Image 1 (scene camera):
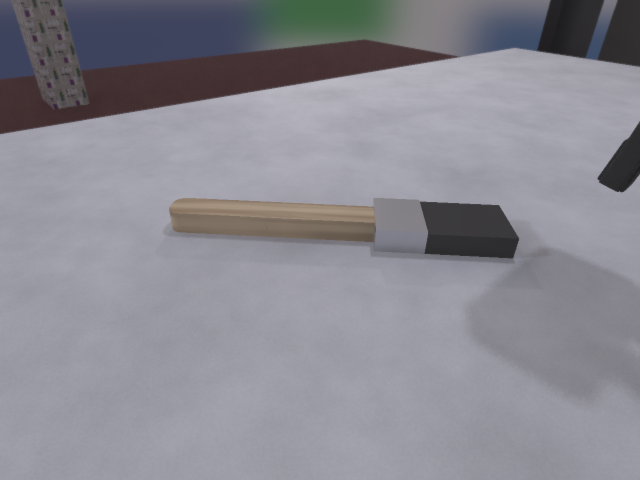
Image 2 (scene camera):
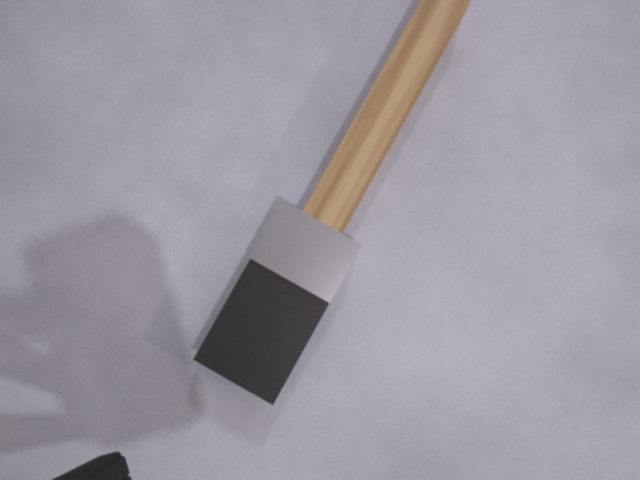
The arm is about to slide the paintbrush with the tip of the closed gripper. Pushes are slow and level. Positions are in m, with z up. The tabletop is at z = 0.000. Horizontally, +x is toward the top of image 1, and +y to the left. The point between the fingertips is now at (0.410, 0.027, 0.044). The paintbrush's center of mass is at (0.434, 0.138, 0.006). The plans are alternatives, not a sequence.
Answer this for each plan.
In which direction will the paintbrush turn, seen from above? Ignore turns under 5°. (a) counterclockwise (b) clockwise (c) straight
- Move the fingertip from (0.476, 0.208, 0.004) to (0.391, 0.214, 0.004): a
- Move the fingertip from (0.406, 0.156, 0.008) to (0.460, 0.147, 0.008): b
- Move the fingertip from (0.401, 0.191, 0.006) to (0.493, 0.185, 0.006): b
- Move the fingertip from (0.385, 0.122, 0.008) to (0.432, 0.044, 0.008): a
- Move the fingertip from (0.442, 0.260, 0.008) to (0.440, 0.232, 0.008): c
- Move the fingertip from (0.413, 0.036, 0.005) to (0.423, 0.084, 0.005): c
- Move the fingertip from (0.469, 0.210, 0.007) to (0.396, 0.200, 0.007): a
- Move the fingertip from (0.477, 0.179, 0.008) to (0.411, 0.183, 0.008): a
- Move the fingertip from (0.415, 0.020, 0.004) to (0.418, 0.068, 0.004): c
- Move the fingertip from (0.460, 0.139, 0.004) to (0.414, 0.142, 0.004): a
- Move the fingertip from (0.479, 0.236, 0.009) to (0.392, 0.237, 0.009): a
